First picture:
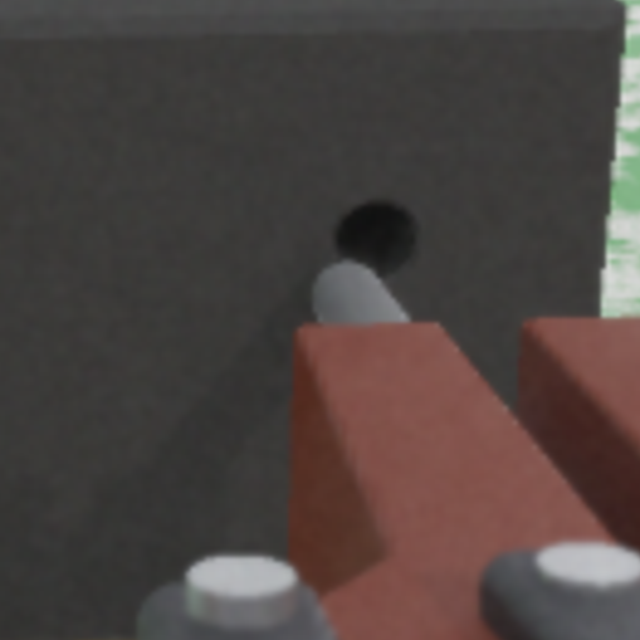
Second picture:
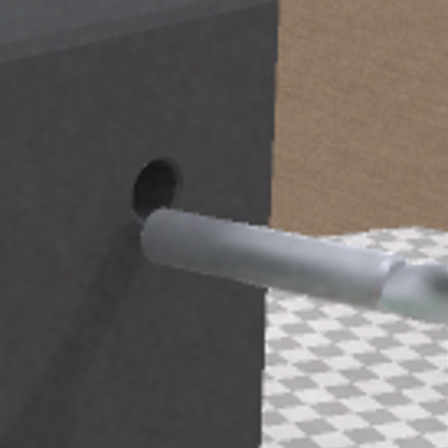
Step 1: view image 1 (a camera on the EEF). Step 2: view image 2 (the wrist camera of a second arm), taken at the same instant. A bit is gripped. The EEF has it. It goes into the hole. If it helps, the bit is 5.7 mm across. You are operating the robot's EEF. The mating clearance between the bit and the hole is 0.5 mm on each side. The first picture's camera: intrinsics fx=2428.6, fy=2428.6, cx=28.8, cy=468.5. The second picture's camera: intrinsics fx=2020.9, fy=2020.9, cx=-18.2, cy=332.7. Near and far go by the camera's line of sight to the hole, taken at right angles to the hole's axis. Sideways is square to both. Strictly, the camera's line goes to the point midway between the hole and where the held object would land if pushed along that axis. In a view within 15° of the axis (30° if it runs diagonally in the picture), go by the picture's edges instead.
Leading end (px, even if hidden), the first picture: (344, 294)
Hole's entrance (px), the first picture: (375, 243)
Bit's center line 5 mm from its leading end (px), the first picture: (356, 310)
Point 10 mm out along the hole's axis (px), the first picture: (397, 284)
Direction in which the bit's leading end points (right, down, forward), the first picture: [-0.06, -0.33, 0.94]
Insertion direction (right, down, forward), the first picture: [-0.04, -0.40, 0.92]
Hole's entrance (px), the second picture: (157, 192)
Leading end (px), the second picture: (156, 234)
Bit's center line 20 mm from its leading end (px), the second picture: (309, 266)
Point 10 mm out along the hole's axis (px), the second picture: (229, 213)
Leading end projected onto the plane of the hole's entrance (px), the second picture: (138, 229)
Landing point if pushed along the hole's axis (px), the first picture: (339, 283)
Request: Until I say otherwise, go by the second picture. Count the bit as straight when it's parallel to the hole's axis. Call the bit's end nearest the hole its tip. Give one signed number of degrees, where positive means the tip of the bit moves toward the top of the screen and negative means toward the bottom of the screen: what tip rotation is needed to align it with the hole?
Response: 5
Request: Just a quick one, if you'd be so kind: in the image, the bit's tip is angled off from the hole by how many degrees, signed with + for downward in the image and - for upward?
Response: +5°
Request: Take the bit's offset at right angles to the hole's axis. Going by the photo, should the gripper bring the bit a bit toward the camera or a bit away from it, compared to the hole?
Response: A bit away from the camera, 1.1 mm.
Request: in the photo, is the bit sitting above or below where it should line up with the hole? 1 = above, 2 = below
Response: 2
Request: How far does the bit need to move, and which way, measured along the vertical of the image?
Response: 4.3 mm toward the top
